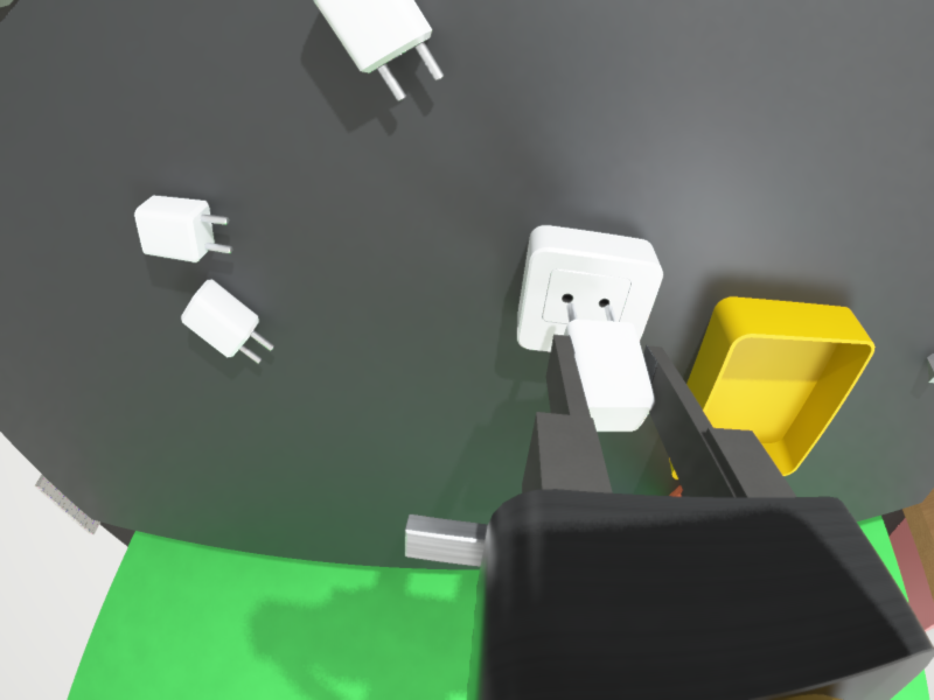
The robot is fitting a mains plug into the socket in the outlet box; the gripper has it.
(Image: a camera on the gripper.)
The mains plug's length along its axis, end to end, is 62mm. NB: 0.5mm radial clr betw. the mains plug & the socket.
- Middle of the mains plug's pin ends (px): (589, 306)
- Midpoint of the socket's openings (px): (586, 300)
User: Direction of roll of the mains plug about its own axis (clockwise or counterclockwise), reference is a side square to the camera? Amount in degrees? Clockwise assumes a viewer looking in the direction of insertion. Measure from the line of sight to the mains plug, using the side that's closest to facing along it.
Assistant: Clockwise, 22.9 degrees
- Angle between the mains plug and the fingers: 26.2 degrees
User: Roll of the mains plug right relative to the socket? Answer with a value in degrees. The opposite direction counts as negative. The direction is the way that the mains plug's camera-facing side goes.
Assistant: 0.0
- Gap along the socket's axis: 0.0109 m
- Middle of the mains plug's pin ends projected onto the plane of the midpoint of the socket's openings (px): (587, 293)
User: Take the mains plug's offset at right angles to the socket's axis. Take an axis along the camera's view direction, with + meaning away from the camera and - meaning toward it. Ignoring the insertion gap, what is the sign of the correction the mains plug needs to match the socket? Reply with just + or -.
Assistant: +
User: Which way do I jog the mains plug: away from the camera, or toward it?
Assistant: away
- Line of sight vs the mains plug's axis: 47.0 degrees
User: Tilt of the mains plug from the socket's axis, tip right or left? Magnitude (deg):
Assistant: Left, 3.0 degrees
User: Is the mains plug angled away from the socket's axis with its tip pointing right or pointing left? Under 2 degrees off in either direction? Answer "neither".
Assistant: Left
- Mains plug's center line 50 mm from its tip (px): (608, 394)
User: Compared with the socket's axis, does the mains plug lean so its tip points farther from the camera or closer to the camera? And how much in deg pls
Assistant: Closer, 9.7 degrees
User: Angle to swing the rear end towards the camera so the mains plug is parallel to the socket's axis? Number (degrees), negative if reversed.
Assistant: 9.7
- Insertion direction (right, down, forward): [0.11, -0.65, 0.75]
